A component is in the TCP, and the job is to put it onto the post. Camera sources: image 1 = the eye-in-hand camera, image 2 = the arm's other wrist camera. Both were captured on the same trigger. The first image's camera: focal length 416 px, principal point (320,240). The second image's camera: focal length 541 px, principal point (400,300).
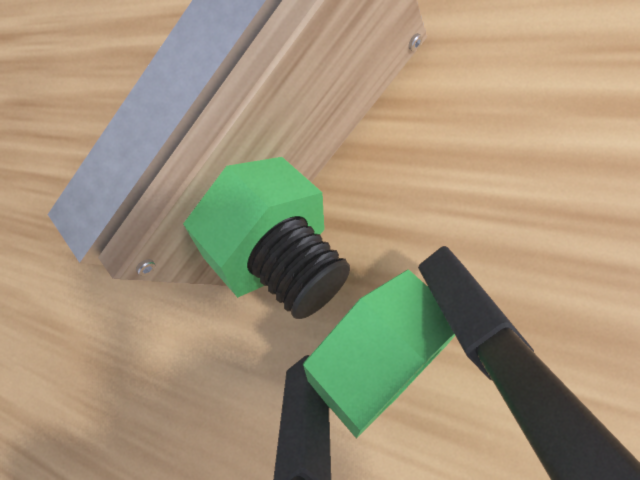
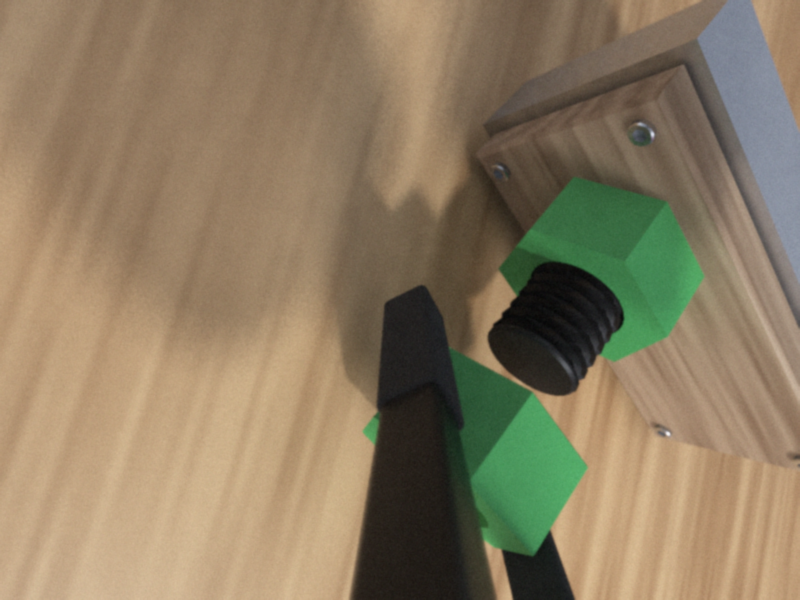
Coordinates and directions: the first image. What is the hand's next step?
It's lined up and straight, so guide it straight on.
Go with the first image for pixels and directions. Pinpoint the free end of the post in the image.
(323,292)
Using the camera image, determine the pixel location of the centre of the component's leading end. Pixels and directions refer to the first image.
(356,327)
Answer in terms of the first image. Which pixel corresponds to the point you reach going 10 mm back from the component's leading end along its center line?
(386,358)
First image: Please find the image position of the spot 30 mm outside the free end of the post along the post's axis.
(414,385)
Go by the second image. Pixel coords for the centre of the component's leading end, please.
(493,410)
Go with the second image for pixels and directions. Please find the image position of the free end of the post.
(528,363)
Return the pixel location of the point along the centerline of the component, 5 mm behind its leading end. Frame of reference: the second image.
(478,432)
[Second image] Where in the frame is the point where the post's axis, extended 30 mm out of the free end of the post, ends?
(434,492)
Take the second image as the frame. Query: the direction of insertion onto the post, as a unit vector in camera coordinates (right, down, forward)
[0.62, -0.69, 0.38]
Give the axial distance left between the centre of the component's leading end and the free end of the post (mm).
11.9
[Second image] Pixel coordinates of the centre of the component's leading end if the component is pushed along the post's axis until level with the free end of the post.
(528,363)
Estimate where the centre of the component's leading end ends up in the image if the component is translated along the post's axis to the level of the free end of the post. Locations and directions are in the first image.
(322,292)
